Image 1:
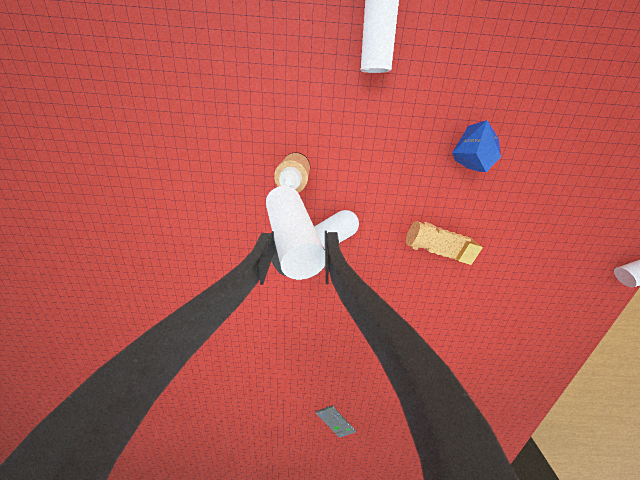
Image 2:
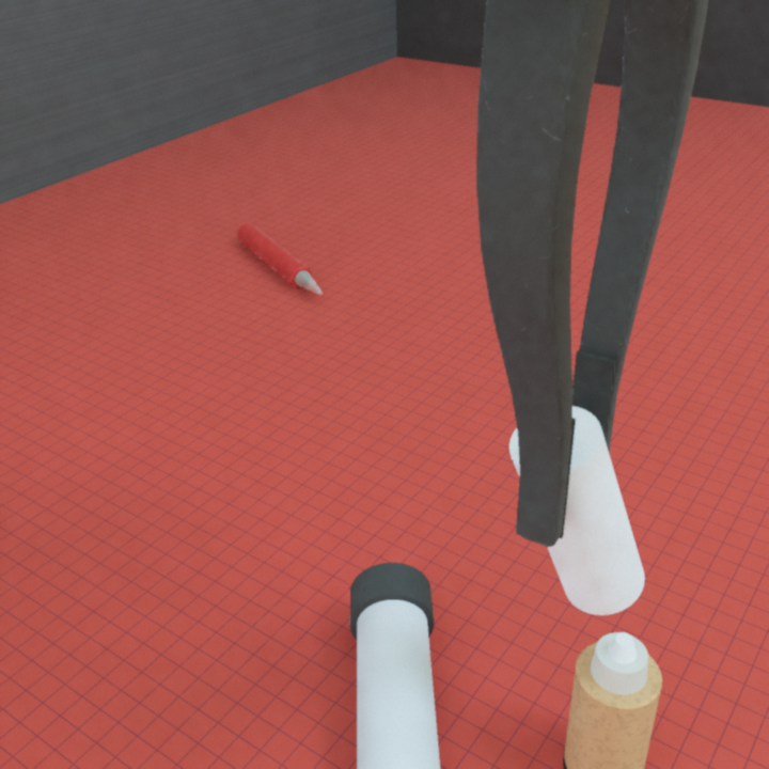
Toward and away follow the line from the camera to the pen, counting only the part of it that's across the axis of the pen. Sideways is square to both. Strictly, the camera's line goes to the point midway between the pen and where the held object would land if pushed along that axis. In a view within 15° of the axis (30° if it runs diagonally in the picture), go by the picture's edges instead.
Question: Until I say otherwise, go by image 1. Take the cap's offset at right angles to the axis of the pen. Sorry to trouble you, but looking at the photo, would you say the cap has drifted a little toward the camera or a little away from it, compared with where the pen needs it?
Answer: away

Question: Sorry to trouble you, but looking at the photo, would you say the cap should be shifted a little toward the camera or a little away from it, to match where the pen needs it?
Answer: toward

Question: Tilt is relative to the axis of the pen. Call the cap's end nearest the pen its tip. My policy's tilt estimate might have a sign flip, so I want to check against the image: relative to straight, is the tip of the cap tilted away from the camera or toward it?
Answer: The tip is tilted toward the camera.

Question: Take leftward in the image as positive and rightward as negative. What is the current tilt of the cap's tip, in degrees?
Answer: 20°

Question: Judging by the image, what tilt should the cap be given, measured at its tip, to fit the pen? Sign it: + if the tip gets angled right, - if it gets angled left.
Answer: 20°
